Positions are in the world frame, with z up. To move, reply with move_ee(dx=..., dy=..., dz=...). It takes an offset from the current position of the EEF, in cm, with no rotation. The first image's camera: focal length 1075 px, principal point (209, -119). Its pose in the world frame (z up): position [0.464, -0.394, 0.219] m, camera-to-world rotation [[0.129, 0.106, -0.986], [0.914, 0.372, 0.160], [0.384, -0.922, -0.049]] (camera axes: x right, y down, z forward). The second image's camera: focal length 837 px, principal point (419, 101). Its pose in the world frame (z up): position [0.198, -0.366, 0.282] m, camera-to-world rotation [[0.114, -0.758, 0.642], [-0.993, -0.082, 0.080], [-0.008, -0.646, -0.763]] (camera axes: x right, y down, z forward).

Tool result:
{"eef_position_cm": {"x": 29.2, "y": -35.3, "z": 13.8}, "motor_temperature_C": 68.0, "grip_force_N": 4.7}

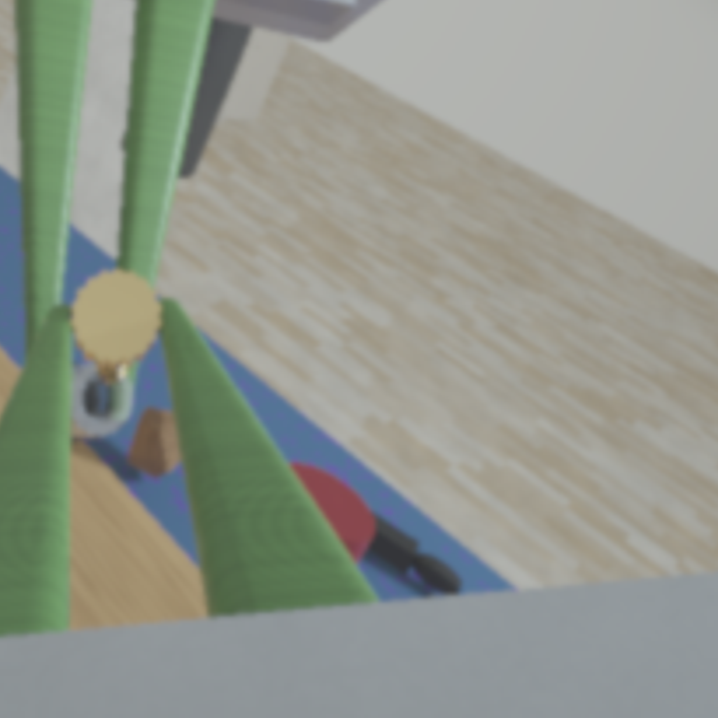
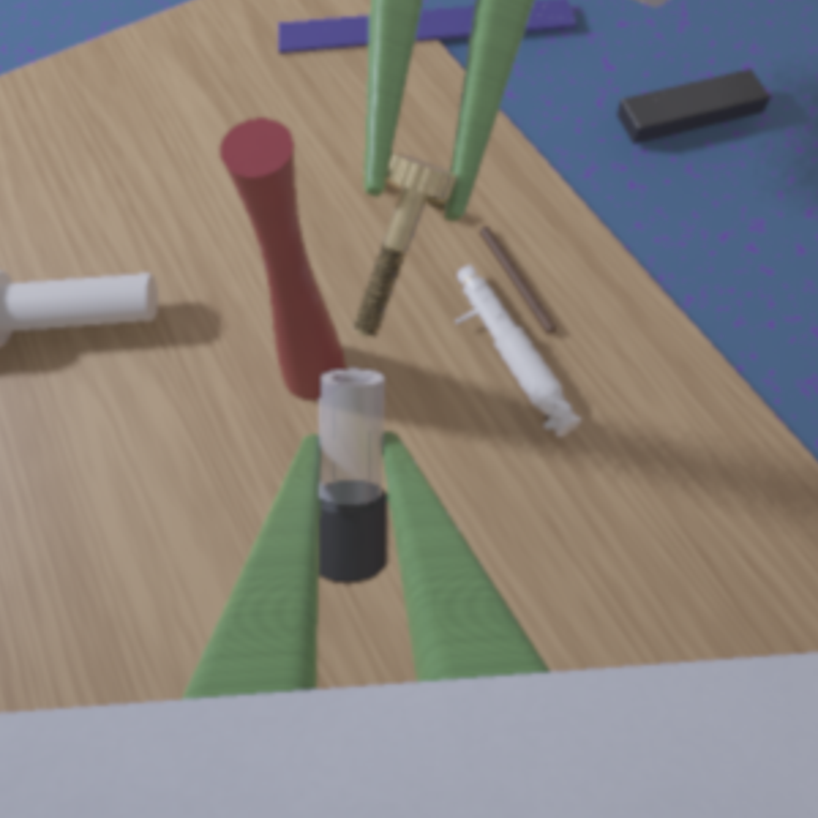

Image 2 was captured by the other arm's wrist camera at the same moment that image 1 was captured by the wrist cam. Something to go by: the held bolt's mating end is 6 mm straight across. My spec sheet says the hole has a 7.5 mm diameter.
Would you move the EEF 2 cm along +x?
move_ee(dx=2.0, dy=0.0, dz=0.0)
